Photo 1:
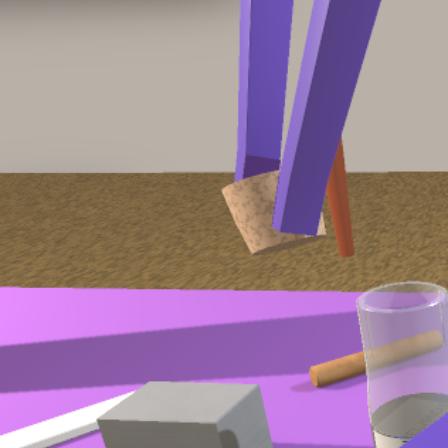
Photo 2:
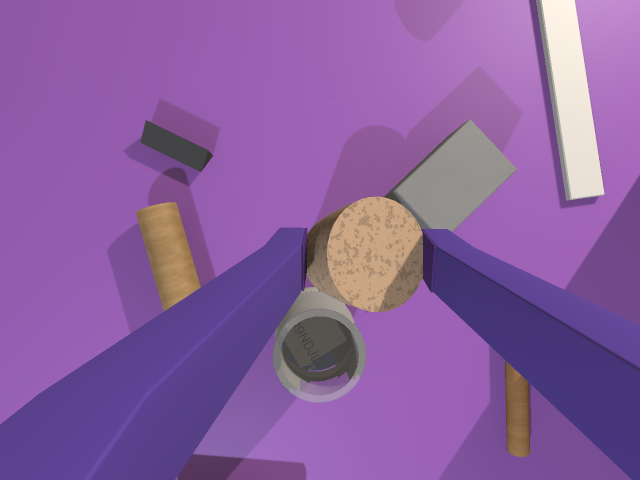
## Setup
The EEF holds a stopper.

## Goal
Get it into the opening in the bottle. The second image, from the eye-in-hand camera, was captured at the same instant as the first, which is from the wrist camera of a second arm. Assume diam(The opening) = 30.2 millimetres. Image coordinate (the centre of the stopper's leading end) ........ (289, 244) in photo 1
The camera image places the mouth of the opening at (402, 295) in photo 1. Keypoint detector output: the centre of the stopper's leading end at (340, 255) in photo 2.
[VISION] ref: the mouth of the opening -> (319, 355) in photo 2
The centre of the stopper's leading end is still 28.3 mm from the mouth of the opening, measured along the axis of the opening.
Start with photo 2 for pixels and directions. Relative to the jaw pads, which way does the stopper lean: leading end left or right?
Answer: left
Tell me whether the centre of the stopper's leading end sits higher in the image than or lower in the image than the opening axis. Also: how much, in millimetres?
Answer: 38.7 mm higher
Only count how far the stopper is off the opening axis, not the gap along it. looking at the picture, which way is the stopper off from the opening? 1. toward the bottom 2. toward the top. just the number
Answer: 2
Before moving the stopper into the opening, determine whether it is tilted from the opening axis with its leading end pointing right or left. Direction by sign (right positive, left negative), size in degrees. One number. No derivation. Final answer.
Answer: -22
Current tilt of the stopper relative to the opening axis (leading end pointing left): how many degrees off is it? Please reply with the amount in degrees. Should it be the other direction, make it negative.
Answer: 22
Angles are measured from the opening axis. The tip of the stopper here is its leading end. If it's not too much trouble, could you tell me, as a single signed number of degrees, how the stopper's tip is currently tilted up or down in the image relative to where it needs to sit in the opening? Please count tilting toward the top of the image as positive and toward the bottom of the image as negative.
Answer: -2°
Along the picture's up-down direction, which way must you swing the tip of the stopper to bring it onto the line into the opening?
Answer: Upward
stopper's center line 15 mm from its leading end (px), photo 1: (276, 205)
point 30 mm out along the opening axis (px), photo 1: (392, 223)
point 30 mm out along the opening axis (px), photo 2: (323, 377)
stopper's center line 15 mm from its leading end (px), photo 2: (363, 254)
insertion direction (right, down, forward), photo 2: [-0.04, 0.03, 1.00]
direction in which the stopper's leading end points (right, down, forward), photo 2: [-0.41, 0.05, 0.91]
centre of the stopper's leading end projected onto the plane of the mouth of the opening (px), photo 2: (333, 255)
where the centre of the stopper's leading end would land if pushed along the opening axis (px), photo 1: (303, 316)
